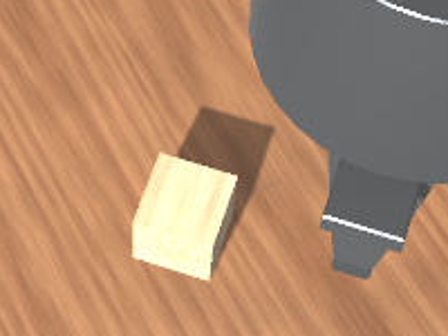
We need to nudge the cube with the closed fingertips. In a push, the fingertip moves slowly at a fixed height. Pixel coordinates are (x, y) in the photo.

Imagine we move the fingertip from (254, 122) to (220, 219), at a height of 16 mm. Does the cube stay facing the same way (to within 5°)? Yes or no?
No
